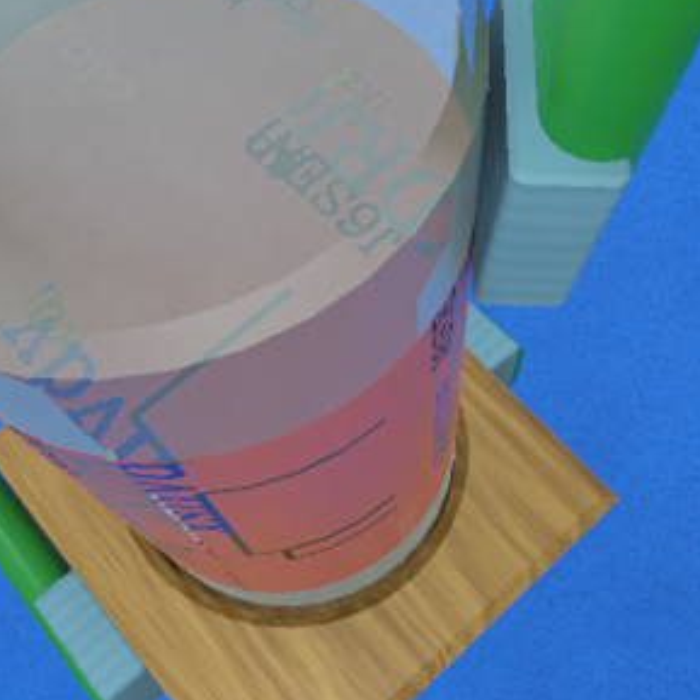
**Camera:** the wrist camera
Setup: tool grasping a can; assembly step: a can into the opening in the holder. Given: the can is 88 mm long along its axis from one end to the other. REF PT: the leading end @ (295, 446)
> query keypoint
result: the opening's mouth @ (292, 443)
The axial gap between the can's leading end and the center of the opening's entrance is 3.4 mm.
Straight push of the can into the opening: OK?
Not yet. Tilt the can's rear end 4.1° right, pivoting on its leading end. Shift the can 2 mm farther from the camera. Then guide it straight in.

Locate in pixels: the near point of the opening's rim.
(322, 609)

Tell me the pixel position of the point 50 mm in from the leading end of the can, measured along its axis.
(233, 294)

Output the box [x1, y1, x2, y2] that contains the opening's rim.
[127, 297, 454, 613]

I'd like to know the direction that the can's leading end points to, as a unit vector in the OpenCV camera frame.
[0.06, 0.42, 0.91]

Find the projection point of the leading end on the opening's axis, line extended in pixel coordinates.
(290, 437)

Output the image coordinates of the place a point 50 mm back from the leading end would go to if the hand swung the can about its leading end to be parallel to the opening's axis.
(269, 300)

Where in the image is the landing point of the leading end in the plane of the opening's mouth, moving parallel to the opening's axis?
(296, 452)
